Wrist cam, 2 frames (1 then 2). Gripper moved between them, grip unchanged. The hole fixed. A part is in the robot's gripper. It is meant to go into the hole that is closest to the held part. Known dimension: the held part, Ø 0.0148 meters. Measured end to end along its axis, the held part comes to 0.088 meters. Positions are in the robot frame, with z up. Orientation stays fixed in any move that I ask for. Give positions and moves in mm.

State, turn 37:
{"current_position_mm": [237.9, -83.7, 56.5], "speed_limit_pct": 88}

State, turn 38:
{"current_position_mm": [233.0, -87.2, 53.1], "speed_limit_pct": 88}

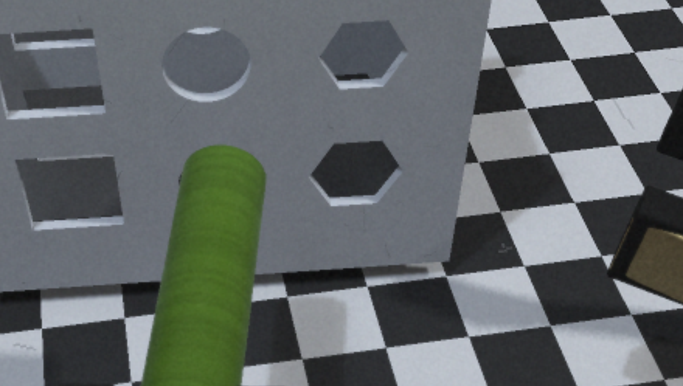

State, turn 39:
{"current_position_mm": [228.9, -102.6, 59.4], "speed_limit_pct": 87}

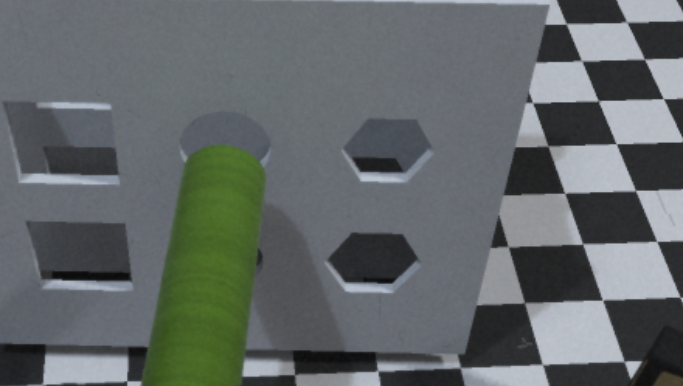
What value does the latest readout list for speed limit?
87%

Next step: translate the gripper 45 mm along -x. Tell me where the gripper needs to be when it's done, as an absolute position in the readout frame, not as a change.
[183.9, -102.6, 59.4]

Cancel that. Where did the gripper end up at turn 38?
[233.0, -87.2, 53.1]
